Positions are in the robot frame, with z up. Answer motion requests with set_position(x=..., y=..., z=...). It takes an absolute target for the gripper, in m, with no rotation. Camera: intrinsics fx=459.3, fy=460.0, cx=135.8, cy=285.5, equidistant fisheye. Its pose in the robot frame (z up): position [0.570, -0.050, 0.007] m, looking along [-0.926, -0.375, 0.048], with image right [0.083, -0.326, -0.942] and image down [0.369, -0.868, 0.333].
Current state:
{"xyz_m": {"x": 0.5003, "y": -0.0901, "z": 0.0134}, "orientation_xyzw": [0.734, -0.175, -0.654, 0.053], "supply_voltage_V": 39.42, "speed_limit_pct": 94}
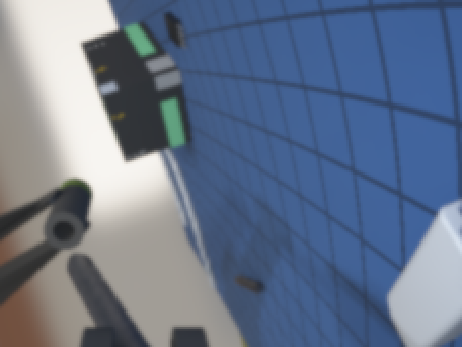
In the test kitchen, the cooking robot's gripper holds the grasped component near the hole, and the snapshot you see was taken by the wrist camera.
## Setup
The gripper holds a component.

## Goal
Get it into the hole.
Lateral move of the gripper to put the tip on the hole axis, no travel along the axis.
set_position(x=0.4987, y=-0.0927, z=0.0223)

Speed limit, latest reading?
94%
